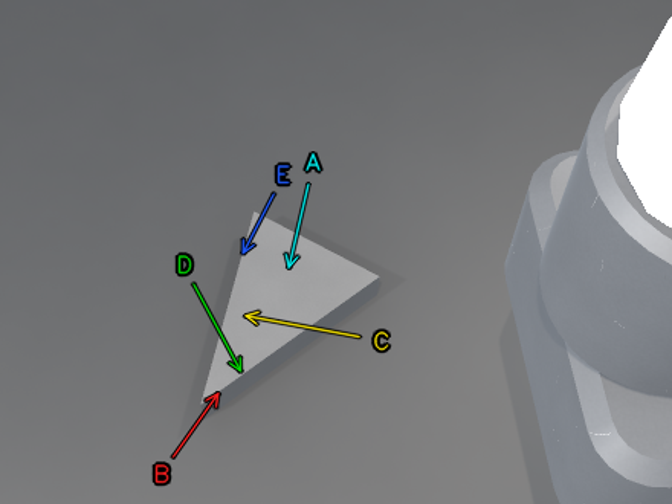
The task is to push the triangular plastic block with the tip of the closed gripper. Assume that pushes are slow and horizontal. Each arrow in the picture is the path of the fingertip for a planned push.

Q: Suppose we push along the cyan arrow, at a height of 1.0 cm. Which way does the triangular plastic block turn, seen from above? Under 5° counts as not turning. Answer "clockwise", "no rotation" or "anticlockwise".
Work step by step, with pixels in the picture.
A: The push goes from (308, 183) to (289, 267).
In the picture, it goes mostly down.
The center of mass is at (279, 303).
The push's line passes through the center of mass.
Pushing down, through the center of mass, slides it with almost no turn.
Answer: no rotation
